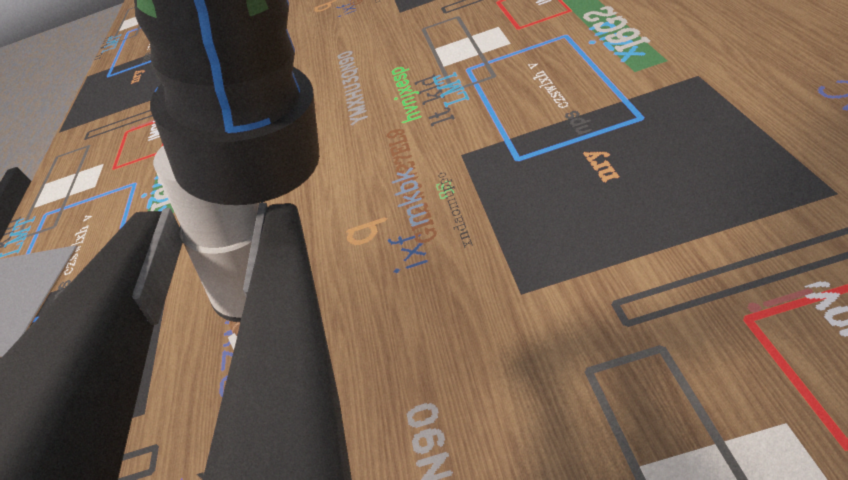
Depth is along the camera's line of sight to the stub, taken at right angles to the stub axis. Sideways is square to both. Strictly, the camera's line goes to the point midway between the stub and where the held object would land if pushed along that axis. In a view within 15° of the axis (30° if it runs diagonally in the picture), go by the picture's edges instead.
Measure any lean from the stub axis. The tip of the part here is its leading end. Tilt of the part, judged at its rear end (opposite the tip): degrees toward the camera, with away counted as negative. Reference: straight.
2.1°

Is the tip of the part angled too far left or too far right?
Too far left

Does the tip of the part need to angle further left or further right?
Further right

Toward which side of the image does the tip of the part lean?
Left

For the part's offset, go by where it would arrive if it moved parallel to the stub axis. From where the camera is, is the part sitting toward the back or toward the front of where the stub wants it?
front

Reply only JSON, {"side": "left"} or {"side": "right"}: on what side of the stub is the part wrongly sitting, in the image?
{"side": "right"}
